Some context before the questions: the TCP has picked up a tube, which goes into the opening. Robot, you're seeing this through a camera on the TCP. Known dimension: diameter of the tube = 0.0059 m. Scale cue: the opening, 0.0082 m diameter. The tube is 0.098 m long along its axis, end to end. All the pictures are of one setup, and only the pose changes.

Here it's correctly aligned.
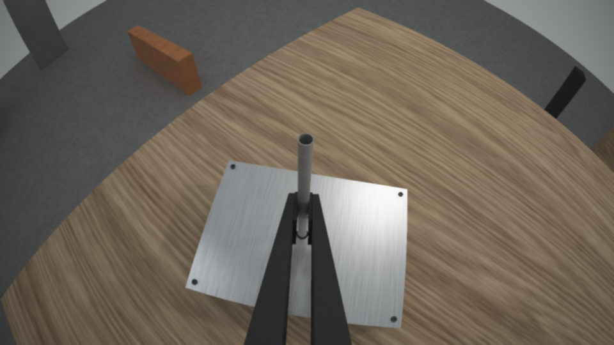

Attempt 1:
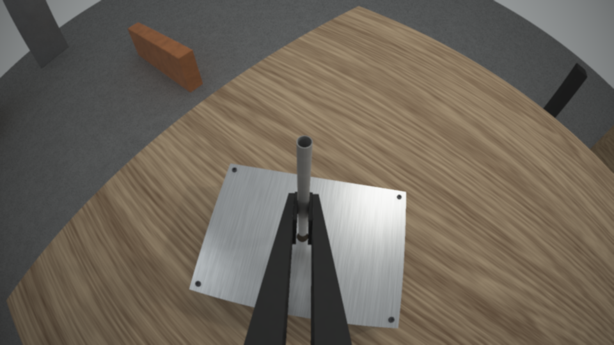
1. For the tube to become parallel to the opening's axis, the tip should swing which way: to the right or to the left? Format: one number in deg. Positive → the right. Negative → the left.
0
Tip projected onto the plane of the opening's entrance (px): (302, 235)

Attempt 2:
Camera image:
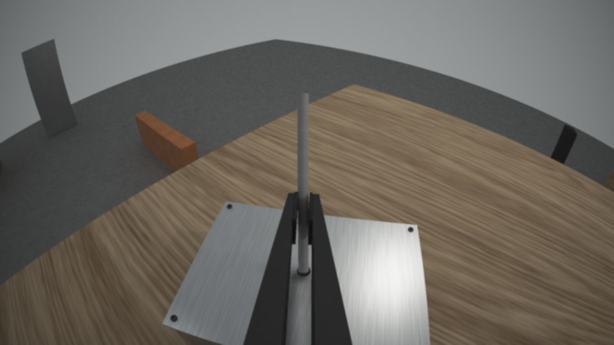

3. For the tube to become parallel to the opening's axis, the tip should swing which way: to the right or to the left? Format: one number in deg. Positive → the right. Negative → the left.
-1
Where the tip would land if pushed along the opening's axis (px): (303, 273)

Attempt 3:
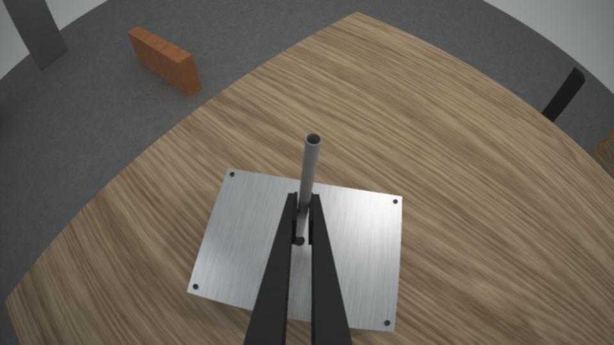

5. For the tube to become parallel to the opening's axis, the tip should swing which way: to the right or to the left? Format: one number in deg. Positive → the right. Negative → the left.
3
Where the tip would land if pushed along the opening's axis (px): (299, 237)

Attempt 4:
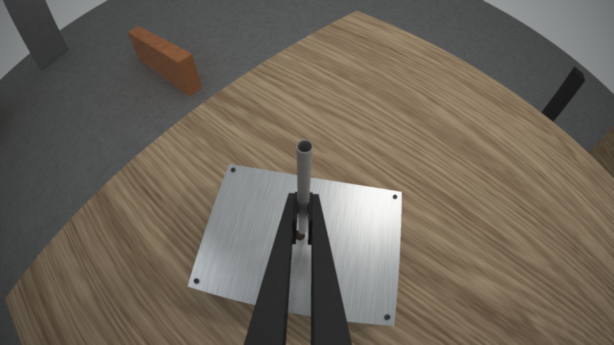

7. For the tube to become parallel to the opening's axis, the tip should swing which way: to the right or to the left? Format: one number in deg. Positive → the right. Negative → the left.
0
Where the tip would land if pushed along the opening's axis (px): (302, 234)

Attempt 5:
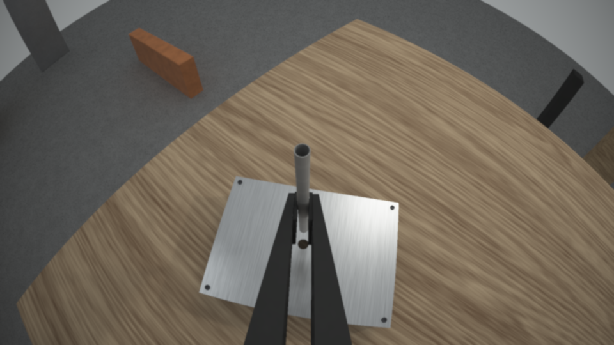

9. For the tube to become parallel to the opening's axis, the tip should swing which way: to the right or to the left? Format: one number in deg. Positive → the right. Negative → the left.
-1
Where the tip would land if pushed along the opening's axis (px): (303, 241)

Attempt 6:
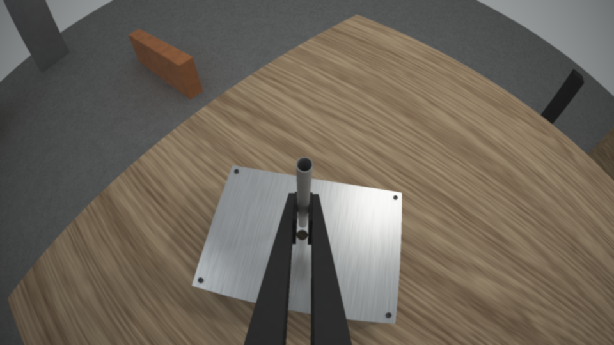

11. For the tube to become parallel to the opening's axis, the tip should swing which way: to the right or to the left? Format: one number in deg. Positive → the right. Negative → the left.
0
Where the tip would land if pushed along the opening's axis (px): (302, 230)

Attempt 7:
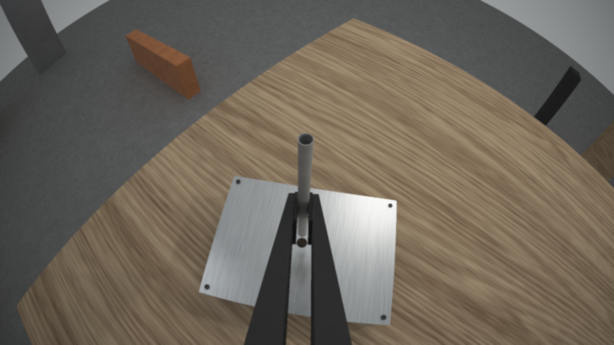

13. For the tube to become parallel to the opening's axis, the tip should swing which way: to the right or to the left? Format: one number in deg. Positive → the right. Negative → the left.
0
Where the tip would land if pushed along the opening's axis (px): (301, 244)
